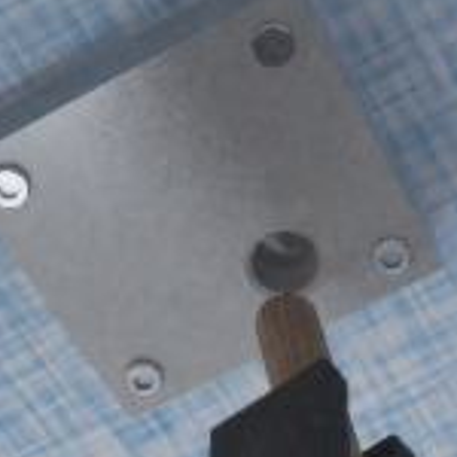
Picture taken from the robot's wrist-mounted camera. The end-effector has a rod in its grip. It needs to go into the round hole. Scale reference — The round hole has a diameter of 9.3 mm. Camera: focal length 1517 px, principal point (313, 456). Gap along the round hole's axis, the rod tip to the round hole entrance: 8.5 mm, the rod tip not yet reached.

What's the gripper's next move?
Swing the rod's tail end 5 degrees left and 3 degrees to the far side, pivoting on its leading end. Move the rod 0.6 mm right and 3.4 mm to the near side. Then push it straight in.
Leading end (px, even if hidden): (286, 319)
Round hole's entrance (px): (285, 265)
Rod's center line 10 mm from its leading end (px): (295, 354)
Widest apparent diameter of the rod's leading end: 53 px
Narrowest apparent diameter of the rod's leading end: 47 px
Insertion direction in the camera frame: [-0.06, -0.57, 0.82]
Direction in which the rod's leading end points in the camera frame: [-0.14, -0.52, 0.84]
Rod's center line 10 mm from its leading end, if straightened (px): (289, 358)
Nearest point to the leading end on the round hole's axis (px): (288, 295)
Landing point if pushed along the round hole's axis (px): (283, 288)
